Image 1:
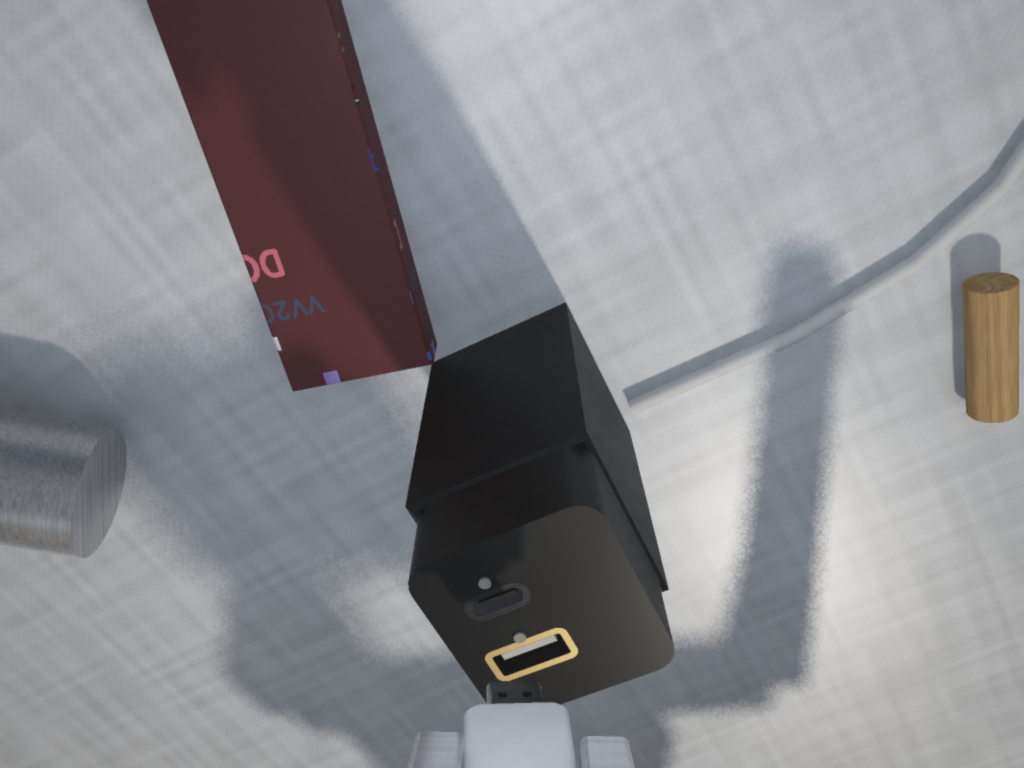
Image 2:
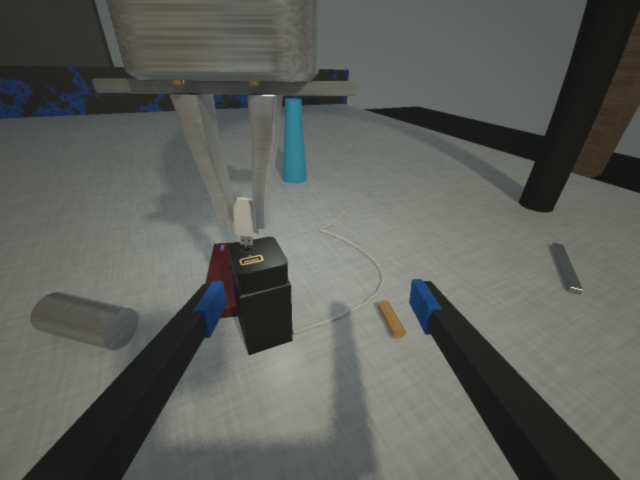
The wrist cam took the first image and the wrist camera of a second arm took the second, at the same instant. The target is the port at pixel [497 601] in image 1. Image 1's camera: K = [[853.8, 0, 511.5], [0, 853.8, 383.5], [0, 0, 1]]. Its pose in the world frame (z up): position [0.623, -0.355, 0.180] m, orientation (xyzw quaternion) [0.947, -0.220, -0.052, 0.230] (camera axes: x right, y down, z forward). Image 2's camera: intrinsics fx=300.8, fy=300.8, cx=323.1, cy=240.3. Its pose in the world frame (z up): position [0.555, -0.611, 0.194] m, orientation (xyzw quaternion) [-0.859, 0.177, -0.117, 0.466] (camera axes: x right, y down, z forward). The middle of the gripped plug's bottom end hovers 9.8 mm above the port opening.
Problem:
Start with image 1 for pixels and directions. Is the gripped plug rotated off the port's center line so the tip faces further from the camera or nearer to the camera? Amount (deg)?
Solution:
further, 7 deg
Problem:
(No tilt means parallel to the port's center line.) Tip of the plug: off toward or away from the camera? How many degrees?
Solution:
Away, 7°
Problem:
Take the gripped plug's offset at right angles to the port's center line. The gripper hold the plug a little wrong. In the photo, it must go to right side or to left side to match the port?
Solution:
Left side
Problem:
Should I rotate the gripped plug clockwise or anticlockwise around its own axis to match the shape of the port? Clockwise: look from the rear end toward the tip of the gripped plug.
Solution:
anticlockwise
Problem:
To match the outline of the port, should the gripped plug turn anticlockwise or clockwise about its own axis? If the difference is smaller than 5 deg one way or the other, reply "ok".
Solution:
anticlockwise
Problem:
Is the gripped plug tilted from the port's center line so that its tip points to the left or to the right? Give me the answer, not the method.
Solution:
left
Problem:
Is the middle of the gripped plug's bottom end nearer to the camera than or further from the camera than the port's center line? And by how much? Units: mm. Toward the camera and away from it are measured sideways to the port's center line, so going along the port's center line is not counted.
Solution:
further, 7.9 mm
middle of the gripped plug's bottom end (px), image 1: (513, 686)
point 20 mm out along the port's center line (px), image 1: (495, 702)
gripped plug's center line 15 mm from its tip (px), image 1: (519, 761)
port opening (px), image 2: (247, 249)
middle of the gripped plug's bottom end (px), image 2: (246, 244)
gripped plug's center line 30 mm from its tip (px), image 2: (245, 199)
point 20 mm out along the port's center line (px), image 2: (244, 224)
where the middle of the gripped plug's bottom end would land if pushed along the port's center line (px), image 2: (248, 256)
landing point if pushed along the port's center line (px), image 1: (513, 639)
